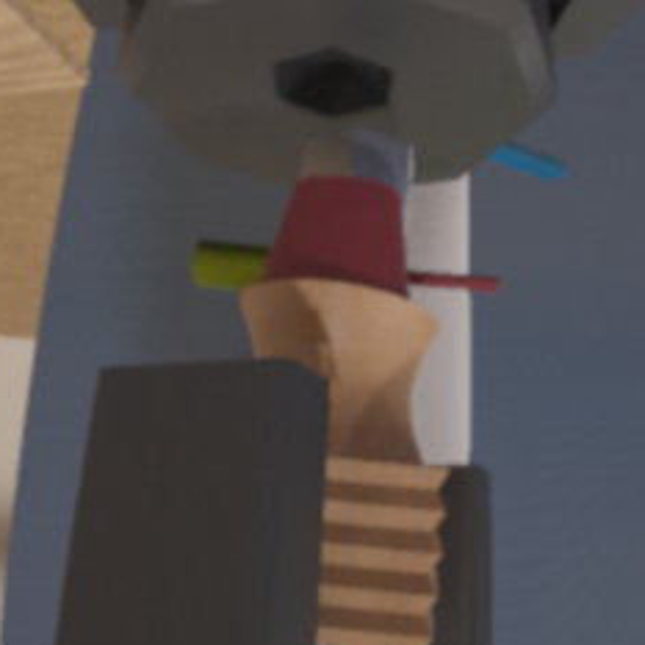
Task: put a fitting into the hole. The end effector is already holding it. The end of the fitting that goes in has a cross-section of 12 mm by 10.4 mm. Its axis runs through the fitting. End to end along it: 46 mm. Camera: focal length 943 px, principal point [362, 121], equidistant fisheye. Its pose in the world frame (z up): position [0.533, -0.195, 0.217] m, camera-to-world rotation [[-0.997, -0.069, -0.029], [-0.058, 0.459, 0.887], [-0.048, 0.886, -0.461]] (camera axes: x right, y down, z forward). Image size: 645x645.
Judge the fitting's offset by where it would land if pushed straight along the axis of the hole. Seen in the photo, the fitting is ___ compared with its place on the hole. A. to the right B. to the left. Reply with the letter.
A
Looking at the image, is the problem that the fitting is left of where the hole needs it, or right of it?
It's right of it.
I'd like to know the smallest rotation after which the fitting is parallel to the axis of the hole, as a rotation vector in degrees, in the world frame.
[9, -3, 0]
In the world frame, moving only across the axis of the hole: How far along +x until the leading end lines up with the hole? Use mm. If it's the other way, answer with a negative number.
3
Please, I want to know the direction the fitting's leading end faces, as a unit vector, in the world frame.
[-0.05, -0.10, -0.99]
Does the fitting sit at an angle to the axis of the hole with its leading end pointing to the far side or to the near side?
near side
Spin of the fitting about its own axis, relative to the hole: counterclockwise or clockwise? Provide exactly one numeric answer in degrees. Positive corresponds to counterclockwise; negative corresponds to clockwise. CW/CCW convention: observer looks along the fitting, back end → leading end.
7
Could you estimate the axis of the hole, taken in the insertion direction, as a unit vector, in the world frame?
[0.01, 0.06, -1.00]
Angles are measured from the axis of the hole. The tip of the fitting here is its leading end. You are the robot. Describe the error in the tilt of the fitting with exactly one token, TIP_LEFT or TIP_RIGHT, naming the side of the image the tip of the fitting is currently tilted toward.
TIP_RIGHT
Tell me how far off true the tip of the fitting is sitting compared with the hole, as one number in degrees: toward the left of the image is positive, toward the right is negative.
-3°
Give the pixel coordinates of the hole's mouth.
[331, 87]
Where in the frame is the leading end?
[361, 147]
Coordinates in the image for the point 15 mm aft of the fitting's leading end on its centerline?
[344, 293]
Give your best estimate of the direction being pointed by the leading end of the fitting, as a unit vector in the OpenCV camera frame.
[0.10, -0.92, 0.37]
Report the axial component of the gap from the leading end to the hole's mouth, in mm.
7 mm
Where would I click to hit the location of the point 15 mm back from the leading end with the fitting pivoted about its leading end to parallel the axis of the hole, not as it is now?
[354, 287]
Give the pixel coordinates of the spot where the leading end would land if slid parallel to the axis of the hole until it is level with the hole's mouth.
[363, 86]
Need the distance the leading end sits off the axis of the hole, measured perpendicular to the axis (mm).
3 mm
